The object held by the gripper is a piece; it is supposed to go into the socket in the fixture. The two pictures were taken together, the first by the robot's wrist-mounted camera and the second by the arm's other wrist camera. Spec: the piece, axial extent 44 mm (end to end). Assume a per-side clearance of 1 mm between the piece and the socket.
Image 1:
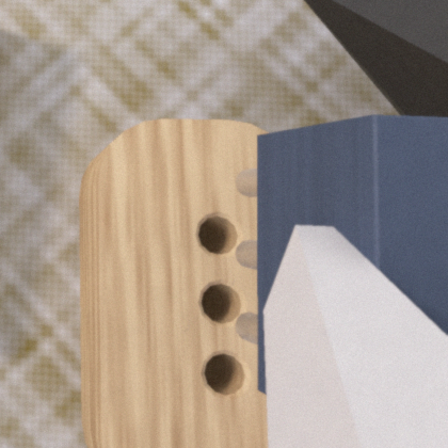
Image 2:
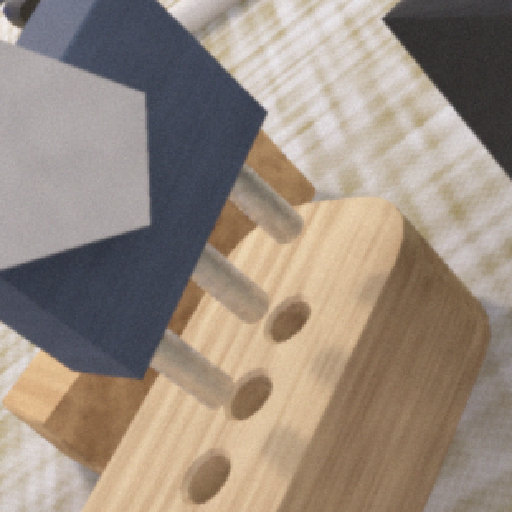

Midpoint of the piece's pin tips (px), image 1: (249, 254)
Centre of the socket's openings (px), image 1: (222, 303)
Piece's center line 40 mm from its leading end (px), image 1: (411, 280)
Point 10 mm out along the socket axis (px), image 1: (244, 305)
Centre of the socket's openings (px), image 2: (248, 394)
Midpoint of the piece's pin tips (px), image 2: (255, 308)
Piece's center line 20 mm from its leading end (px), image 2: (154, 222)
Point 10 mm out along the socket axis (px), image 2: (199, 349)
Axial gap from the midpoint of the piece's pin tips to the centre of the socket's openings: 7 mm
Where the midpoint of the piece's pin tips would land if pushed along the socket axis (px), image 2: (288, 340)
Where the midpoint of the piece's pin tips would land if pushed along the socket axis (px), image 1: (233, 255)
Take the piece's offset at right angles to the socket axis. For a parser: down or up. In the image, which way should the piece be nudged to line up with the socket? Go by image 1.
down
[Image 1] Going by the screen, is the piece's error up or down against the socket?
The error is up on the screen.
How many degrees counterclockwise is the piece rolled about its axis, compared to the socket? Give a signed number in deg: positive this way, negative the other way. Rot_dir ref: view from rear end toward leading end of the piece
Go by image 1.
-1
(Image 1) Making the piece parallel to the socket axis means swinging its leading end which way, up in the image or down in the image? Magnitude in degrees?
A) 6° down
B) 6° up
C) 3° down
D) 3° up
A
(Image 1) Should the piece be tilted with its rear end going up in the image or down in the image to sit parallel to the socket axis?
Up
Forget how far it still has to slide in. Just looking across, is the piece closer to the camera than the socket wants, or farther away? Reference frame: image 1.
farther away
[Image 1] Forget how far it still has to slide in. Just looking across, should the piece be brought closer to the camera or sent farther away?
closer
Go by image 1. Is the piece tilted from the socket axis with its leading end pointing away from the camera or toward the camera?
Toward
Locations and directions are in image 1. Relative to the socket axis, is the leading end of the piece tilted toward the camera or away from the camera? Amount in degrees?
Toward, 4°
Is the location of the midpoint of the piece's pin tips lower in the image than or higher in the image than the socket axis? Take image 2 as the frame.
Higher
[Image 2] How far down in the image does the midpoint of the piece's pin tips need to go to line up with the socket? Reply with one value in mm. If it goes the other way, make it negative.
9
